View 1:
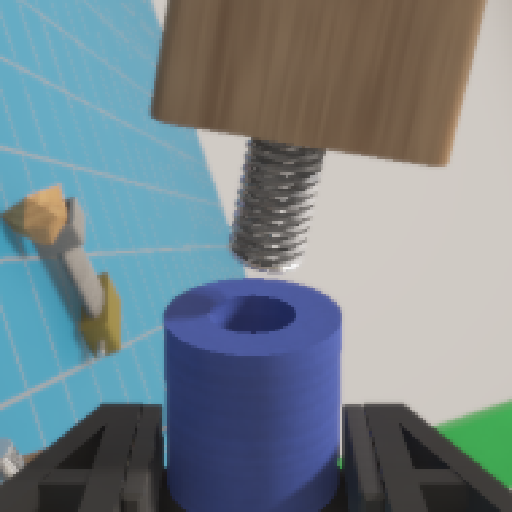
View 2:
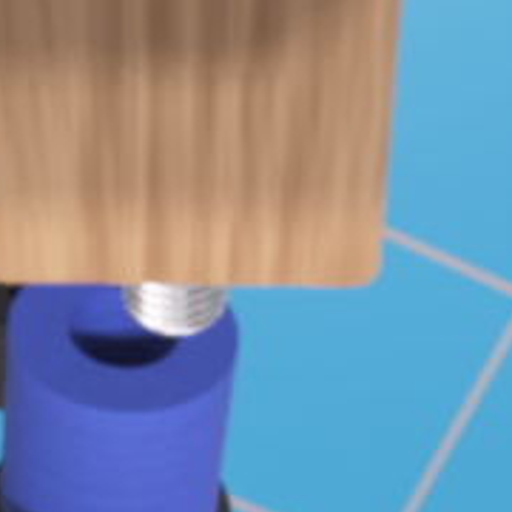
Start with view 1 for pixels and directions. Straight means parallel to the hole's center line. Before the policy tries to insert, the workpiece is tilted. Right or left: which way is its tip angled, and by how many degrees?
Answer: Left, 9.7 degrees
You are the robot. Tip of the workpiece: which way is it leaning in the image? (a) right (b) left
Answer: b
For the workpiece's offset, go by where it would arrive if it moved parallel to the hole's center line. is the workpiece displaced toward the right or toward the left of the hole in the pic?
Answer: toward the right
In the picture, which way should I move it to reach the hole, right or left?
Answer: left
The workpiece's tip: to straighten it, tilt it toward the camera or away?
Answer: Toward, by 5.0°.
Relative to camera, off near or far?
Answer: Far
